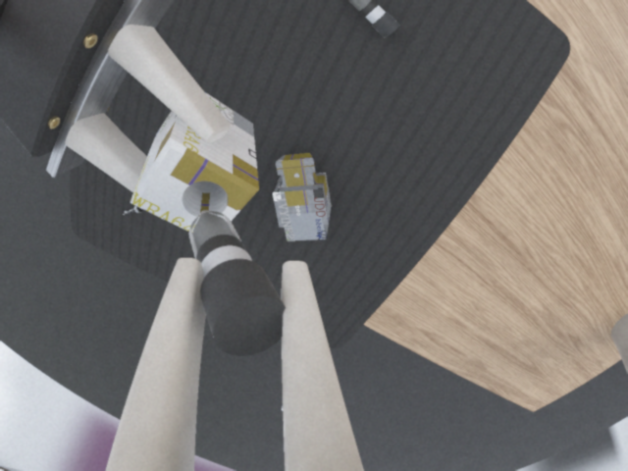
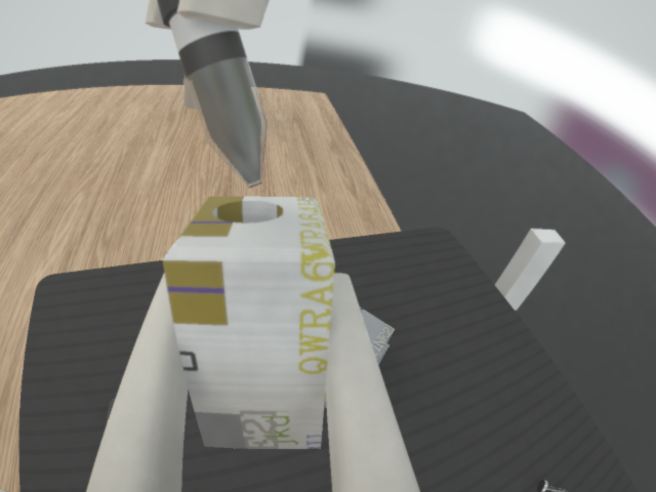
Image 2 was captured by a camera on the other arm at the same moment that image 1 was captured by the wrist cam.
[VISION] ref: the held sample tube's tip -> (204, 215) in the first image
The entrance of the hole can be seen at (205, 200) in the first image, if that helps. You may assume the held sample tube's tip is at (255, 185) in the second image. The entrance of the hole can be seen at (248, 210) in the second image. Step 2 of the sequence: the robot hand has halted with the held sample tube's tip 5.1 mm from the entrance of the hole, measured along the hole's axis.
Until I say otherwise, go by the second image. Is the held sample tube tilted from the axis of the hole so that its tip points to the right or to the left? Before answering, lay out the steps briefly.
Tip at (255, 185)
30 mm back along its center line: (209, 44)
If it were straight, that would be at (259, 34)
The difference has a component of 50.1 px to the left
At about 5.21 px/mm, that's 50.1 / 5.21 = 9.6 mm
Its rear end leans asin(9.6 / 30) = 19° that way, so its tip points to the right
Answer: Right
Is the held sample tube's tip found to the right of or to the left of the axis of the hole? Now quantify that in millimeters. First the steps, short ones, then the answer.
Tip at (255, 185), hole at (248, 210)
Gap along the axis ≈ 5.1 mm
Pushed straight in, it lands at (255, 209)
Its miss has a component of 6.9 px to the right
Scale that way ≈ 4.88 px/mm
Offset = 6.9 / 4.88 = 1.4 mm
Answer: Right, 1.4 mm
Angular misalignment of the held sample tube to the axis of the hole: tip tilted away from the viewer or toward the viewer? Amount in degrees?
Toward, 5°
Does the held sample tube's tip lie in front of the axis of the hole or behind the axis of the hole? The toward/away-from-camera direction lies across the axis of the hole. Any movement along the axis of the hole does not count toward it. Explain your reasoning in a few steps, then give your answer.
The second image: tip at (255, 185), hole at (248, 210)
The first image: tip at (204, 215), hole at (205, 200)
Let g be the gap along the axis, d the offset away from the second image's camera, and s the offset to the right in the second image
s ≈ 1.4 mm
In the second image it looks 5.1 mm out along the axis: 0.95 g + 0.31 d = 5.1
In the first image it looks 0.3 mm across the axis (right is positive): 0.93 d - 0.37 s = 0.3
Solving: g = 5.1 mm, d = 0.9 mm
Answer: Behind
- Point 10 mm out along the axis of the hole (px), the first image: (203, 221)
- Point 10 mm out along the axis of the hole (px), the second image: (248, 162)
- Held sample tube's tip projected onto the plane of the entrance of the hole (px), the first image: (205, 204)
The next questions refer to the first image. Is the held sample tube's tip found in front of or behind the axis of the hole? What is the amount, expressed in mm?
Behind, 1.6 mm
